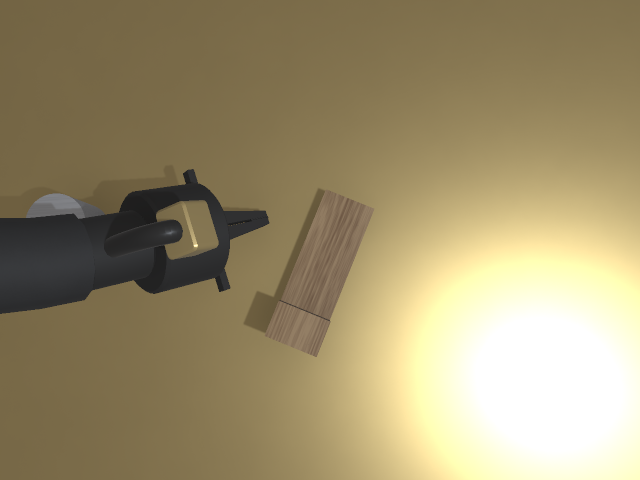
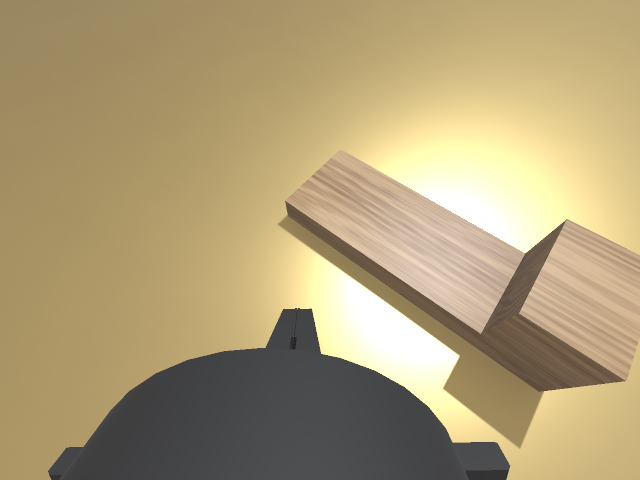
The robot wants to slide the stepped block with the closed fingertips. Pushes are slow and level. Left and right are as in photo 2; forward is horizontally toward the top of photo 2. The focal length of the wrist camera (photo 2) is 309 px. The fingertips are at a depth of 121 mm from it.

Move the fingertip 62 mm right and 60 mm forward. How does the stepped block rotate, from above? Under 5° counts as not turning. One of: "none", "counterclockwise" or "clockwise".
clockwise

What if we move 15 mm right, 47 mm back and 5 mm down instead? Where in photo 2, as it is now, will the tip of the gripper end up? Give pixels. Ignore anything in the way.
(340, 462)

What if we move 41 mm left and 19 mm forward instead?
(202, 274)
